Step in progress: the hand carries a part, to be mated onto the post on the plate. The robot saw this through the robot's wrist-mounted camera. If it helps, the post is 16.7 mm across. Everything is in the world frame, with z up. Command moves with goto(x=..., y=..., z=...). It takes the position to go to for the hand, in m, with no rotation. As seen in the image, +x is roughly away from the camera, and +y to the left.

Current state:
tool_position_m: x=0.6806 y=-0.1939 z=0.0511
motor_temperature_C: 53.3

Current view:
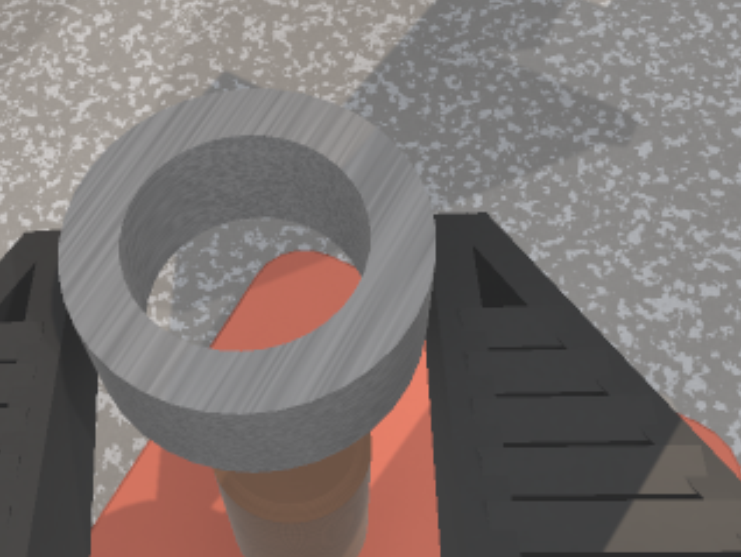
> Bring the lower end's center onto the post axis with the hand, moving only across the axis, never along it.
goto(x=0.6745, y=-0.1955, z=0.0511)

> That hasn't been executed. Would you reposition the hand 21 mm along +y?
goto(x=0.6806, y=-0.1729, z=0.0511)
